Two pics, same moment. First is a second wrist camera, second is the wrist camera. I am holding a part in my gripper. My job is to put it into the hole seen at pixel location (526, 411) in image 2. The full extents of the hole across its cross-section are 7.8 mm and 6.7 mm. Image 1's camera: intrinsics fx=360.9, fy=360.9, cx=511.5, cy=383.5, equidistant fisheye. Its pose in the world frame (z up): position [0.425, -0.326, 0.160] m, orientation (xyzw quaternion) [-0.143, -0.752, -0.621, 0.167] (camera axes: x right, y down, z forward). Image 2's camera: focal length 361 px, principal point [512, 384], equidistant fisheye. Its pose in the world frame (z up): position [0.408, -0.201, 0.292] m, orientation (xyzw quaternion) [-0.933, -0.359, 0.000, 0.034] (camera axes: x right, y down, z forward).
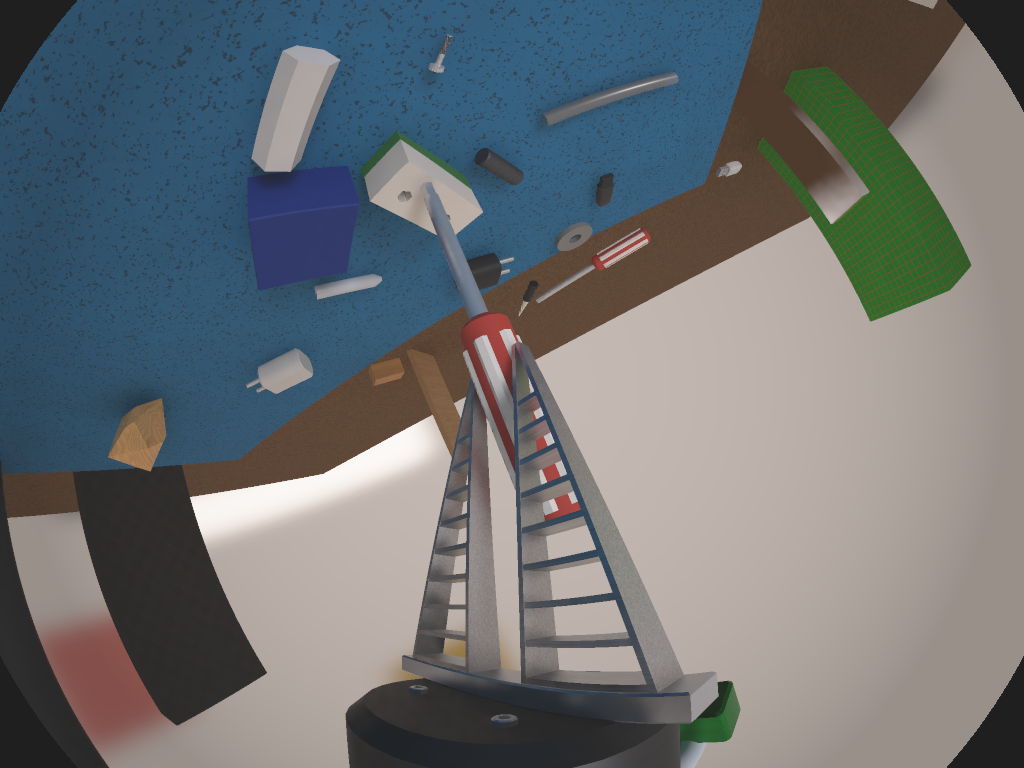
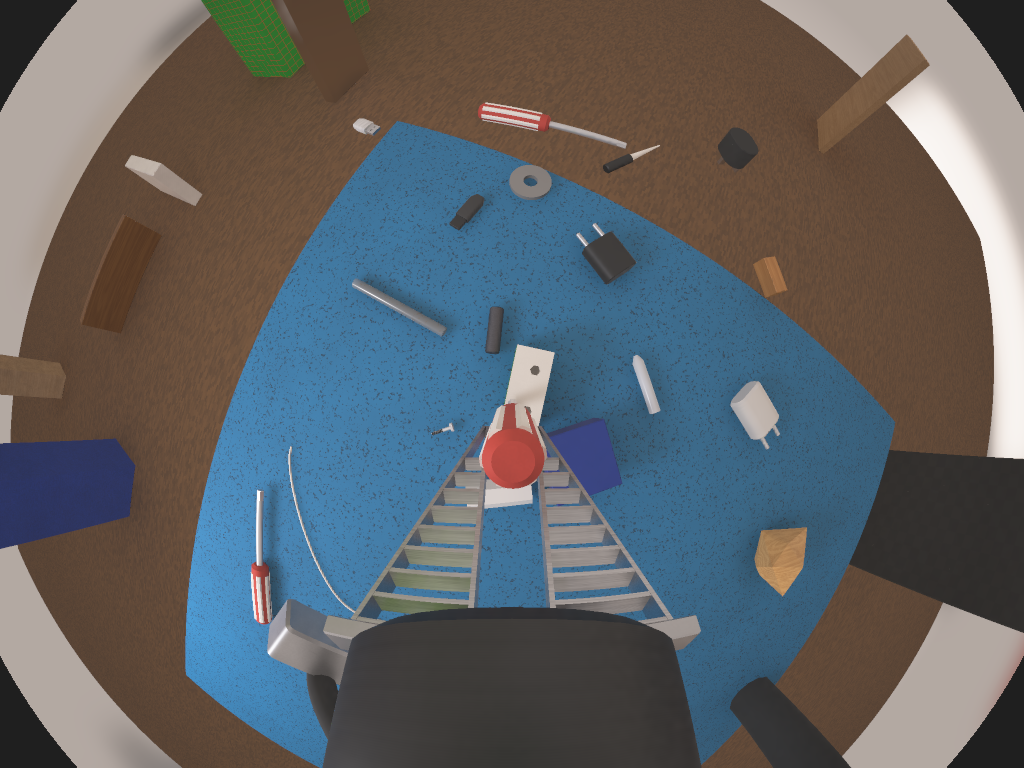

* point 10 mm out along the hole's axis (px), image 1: [409, 208]
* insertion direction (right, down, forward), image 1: [-0.37, -0.89, 0.27]
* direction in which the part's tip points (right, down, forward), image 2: [0.00, -0.06, 1.00]
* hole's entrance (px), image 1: [404, 196]
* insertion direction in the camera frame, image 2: [0.00, -0.05, 1.00]
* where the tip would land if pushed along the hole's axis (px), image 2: [512, 402]
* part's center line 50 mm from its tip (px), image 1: [456, 259]
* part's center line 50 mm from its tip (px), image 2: [512, 412]
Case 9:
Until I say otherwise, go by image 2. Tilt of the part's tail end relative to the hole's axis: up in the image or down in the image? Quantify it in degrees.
down, 1°
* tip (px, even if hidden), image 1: [426, 186]
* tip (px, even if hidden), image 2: [512, 403]
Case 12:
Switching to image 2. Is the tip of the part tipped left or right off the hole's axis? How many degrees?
0°
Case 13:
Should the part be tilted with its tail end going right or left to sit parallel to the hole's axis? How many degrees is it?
0°
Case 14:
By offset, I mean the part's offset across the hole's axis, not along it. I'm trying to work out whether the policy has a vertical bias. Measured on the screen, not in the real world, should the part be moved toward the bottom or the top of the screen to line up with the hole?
Bottom
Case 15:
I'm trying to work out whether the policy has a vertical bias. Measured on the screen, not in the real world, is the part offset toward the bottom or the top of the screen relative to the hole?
Top
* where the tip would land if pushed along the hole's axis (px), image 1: [425, 184]
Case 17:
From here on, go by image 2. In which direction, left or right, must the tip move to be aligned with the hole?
right
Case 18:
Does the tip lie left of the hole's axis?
yes
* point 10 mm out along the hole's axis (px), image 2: [527, 412]
